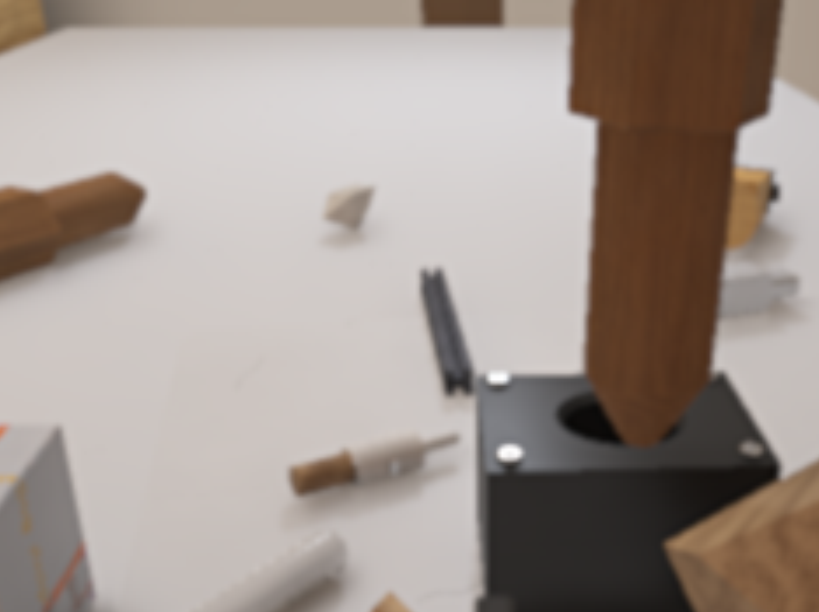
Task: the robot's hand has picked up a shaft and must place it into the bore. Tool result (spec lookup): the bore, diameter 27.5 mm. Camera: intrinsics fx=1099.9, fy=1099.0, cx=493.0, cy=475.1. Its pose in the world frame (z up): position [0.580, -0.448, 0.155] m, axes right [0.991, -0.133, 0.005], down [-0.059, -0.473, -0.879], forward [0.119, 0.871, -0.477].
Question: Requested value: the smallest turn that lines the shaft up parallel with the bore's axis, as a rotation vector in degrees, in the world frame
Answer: [1, -1, 0]
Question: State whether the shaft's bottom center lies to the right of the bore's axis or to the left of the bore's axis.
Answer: Right
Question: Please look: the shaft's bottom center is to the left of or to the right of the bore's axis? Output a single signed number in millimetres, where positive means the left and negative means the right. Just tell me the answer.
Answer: -5
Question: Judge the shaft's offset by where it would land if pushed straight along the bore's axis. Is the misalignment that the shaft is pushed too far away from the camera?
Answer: No
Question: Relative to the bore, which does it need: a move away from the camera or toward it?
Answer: away
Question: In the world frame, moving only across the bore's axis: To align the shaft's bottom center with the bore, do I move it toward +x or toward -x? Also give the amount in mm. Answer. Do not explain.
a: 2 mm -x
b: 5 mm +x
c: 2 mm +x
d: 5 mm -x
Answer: c
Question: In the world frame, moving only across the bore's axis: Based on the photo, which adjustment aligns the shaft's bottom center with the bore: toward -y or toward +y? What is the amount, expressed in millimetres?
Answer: +y, 25 mm
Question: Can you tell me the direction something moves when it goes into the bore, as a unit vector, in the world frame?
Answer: [0.00, 0.00, -1.00]
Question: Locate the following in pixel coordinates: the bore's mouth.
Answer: (620, 416)
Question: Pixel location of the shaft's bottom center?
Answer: (640, 439)
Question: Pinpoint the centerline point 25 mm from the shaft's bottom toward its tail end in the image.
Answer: (650, 330)
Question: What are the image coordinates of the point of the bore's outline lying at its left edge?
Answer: (563, 412)
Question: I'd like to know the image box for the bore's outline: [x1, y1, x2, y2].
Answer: [563, 393, 678, 442]
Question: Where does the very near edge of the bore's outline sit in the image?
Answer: (618, 441)
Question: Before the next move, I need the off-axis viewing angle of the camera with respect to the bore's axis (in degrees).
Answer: 65 deg
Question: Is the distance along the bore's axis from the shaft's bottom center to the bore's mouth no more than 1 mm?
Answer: No
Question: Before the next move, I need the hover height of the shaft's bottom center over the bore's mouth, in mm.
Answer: 6 mm
